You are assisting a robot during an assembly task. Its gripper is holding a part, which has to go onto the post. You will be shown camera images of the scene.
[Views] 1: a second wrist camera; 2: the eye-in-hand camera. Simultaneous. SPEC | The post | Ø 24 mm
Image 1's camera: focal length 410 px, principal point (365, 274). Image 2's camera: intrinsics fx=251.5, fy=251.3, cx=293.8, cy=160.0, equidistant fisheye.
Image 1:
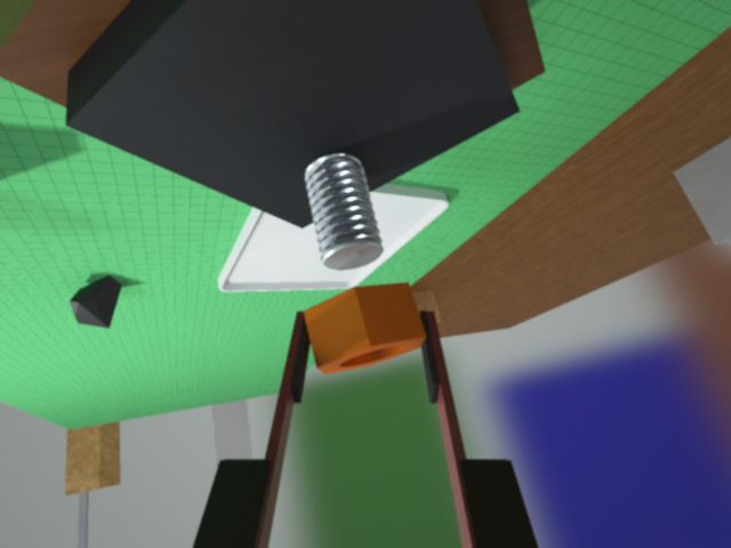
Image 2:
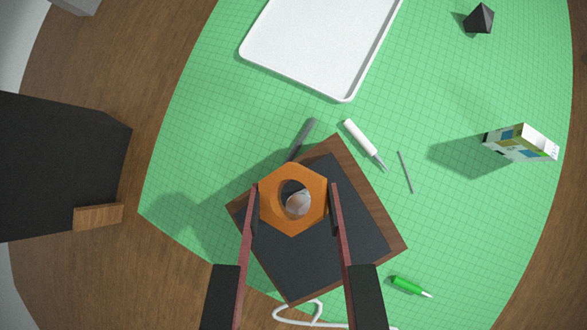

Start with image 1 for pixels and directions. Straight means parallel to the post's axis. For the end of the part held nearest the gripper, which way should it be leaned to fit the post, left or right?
left
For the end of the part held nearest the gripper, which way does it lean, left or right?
right
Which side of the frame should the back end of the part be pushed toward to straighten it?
Left
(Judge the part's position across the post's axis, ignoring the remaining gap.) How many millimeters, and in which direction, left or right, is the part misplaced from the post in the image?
2.1 mm, left
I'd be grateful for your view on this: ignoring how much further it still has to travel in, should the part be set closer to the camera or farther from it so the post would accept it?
closer
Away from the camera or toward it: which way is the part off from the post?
away
